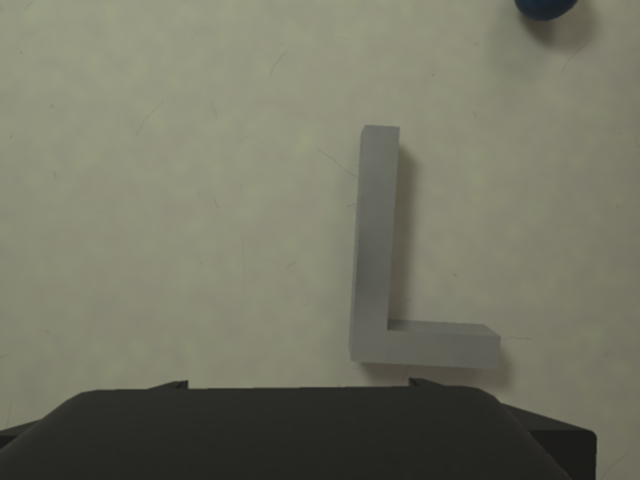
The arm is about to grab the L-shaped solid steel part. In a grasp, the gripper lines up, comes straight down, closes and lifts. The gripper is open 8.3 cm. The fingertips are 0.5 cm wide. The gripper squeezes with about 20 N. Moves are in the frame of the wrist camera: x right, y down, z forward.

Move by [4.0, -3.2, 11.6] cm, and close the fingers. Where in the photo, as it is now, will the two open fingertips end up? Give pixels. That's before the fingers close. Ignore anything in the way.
[304, 275] and [432, 273]

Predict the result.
It's held firmly, and lifts cleanly.

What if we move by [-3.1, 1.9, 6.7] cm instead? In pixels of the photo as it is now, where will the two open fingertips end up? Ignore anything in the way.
[168, 377] and [324, 376]

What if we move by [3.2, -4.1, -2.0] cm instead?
[265, 283] and [517, 280]

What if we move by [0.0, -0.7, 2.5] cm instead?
[206, 351] and [396, 348]
